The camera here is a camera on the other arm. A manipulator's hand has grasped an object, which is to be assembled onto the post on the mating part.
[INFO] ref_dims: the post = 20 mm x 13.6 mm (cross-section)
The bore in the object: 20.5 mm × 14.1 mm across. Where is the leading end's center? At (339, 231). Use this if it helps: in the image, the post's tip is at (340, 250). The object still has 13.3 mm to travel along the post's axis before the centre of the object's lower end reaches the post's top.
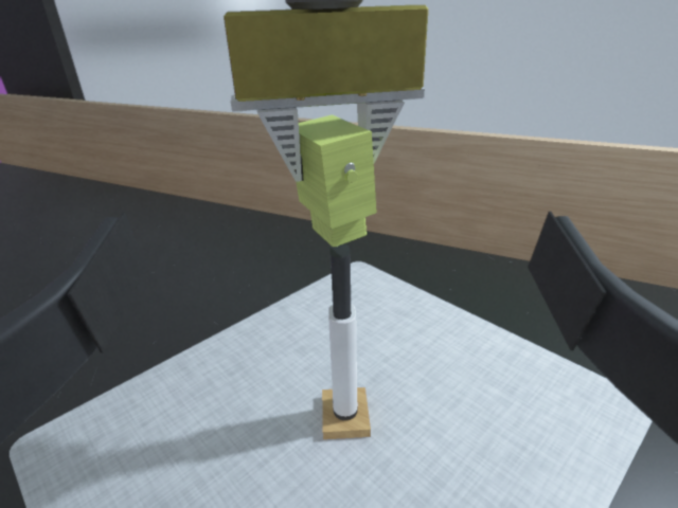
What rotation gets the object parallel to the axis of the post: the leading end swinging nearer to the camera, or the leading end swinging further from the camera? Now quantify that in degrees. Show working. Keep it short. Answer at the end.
Leading end at (339, 231)
50 mm back along its center line: (330, 160)
If it were straight, that would be at (336, 158)
The difference has a component of 1.6 px nearer to the camera
At about 0.49 px/mm, that's 1.6 / 0.49 = 3.3 mm
Its tail end leans asin(3.3 / 50) = 4° that way, so its leading end points further from the camera
Answer: Nearer, 4 degrees

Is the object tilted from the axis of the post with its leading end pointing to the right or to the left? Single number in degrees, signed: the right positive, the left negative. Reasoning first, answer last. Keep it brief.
Leading end at (339, 231)
50 mm back along its center line: (330, 160)
If it were straight, that would be at (336, 158)
The difference has a component of 6.0 px to the left
At about 1.64 px/mm, that's 6.0 / 1.64 = 3.7 mm
Its tail end leans asin(3.7 / 50) = 4° that way, so its leading end points to the right
Answer: 4

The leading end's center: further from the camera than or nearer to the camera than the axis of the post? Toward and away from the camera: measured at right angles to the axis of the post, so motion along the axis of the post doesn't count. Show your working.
Leading end at (339, 231), post at (340, 250)
Gap along the axis ≈ 13.3 mm
Pushed straight on, it lands at (339, 248)
Its miss has a component of 2.0 px further from the camera
Scale that way ≈ 0.7 px/mm
Offset = 2.0 / 0.7 = 2.9 mm
Answer: Further

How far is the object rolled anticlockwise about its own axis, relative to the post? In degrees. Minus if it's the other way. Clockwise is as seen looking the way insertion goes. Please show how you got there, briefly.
Across its leading end, its midline runs from (322, 237) to (355, 225)
Matched to the post, that would run from (320, 233) to (357, 229)
So it's rolled about 26° anticlockwise
Answer: 26

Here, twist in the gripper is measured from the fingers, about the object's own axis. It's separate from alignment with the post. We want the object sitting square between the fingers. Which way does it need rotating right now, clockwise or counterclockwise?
It needs rotating clockwise, by 17°.

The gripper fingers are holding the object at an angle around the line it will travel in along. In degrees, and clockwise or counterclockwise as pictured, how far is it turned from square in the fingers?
17 degrees, counterclockwise
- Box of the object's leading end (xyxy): [312, 216, 367, 247]
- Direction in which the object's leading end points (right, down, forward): [0.10, 0.82, 0.56]
